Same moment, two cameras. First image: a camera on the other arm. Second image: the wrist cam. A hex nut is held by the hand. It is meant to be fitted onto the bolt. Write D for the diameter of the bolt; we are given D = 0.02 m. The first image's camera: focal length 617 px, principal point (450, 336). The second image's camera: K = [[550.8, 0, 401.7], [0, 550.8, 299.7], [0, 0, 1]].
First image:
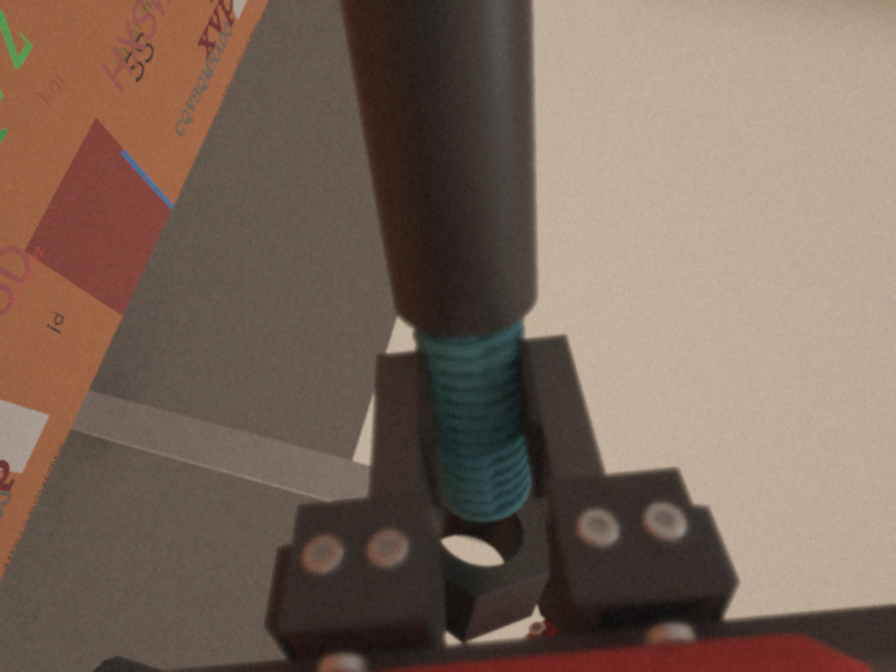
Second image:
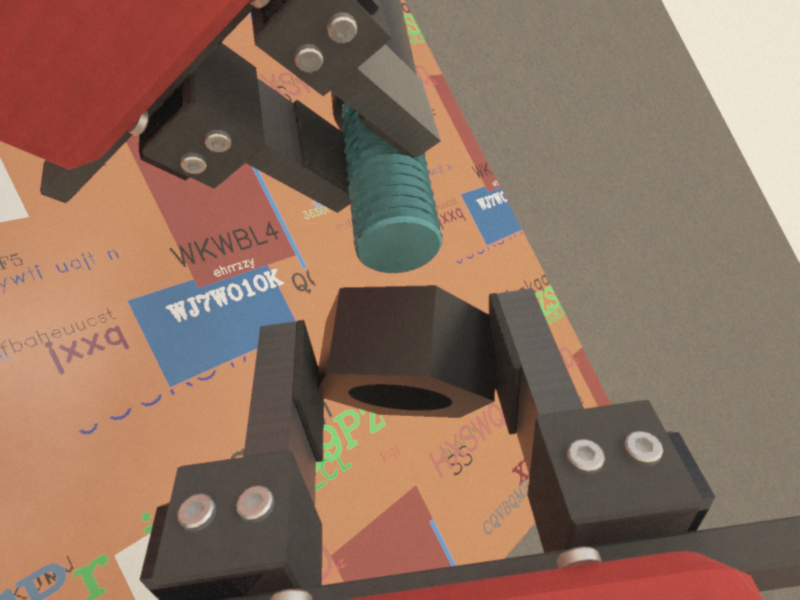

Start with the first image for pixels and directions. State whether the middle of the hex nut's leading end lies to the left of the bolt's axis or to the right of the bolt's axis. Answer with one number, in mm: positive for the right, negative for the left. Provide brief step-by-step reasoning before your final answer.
Leading end at (479, 526), bolt at (484, 485)
Gap along the axis ≈ 16.1 mm
Pushed straight on, it lands at (474, 478)
Its miss has a component of 8.7 px to the left
Scale that way ≈ 4.69 px/mm
Offset = 8.7 / 4.69 = 1.9 mm
Answer: -1.9
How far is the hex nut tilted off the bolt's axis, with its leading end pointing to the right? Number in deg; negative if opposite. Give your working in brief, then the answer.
Leading end at (479, 526)
10 mm back along its center line: (471, 553)
If it were straight, that would be at (482, 552)
The difference has a component of 11.1 px to the left
At about 4.18 px/mm, that's 11.1 / 4.18 = 2.7 mm
Its tail end leans asin(2.7 / 10) = 16° that way, so its leading end points to the right
Answer: 16
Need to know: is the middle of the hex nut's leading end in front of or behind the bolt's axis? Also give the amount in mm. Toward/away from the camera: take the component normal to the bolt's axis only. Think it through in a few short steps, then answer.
The first image: leading end at (479, 526), bolt at (484, 485)
The second image: leading end at (407, 318), bolt at (399, 249)
Let g be the gap along the axis, d the offset away from the first image's camera, and s the offset to the right in the first image
s ≈ -1.9 mm
In the first image it looks 8.9 mm out along the axis: 0.65 g - 0.76 d - 0.01 s = 8.9
In the second image it looks 14.5 mm out along the axis: 0.79 g + 0.51 d - 0.33 s = 14.5
Solving: g = 16.2 mm, d = 2.1 mm
Answer: behind, 2.1 mm
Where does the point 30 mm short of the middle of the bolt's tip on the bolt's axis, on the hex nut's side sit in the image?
(492, 569)
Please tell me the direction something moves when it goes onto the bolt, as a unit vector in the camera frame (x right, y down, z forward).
[-0.10, -0.81, -0.58]
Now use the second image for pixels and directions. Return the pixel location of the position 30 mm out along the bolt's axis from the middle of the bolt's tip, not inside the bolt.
(418, 373)
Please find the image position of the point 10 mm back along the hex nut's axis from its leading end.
(403, 364)
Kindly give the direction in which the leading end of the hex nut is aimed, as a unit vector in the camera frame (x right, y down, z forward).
[0.09, -0.91, 0.40]
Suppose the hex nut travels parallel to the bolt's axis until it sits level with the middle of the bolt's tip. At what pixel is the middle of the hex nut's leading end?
(398, 257)
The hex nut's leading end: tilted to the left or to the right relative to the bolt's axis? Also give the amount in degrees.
right, 13°
